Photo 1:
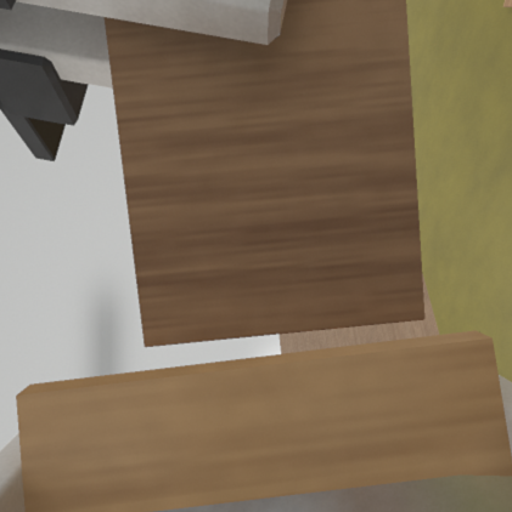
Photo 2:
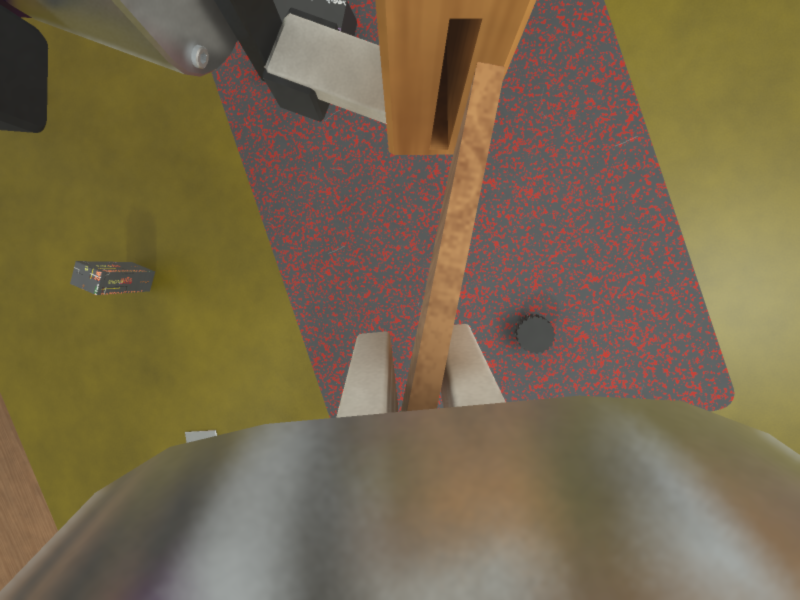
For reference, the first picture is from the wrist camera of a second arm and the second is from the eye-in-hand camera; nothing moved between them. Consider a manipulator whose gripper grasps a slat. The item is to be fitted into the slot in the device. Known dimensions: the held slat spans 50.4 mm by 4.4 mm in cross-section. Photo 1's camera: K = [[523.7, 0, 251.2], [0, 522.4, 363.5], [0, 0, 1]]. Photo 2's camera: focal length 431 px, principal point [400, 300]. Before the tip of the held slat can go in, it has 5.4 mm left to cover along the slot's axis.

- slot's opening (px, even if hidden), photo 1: [280, 361]
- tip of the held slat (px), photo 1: [284, 333]
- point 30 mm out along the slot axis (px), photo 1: [259, 194]
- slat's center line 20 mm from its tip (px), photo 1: [274, 221]
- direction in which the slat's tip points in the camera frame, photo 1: [0.10, 0.99, 0.12]
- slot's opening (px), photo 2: [448, 102]
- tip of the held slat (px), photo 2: [470, 130]
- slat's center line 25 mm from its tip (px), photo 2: [447, 245]
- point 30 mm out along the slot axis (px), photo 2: [449, 243]
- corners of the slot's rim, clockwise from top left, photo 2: [449, 18], [482, 18], [448, 149], [429, 150]
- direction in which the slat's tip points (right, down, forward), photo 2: [0.20, -0.98, 0.02]
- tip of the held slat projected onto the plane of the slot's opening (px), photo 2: [469, 106]
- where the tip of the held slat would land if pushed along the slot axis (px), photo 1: [287, 362]
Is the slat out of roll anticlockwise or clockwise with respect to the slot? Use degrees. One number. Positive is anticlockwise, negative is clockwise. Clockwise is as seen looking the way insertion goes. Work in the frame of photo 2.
1.1
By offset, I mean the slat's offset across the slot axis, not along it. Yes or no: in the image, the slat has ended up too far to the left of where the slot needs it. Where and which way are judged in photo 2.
No
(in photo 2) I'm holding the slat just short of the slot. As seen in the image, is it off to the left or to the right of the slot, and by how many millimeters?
To the right, 4.5 mm
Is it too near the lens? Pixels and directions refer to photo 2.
No
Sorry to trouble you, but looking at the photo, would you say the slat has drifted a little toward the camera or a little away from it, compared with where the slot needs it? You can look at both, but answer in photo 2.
away
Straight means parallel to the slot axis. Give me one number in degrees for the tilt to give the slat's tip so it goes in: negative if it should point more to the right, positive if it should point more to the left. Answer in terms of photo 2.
+11.8°
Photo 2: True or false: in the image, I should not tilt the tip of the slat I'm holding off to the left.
False
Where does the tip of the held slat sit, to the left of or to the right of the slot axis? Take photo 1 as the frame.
right
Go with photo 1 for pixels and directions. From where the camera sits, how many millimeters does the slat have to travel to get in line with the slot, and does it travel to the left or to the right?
1.2 mm, to the left
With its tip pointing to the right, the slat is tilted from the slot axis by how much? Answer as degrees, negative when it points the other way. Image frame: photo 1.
-2.0
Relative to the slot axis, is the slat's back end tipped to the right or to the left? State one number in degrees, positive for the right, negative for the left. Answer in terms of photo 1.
2.0
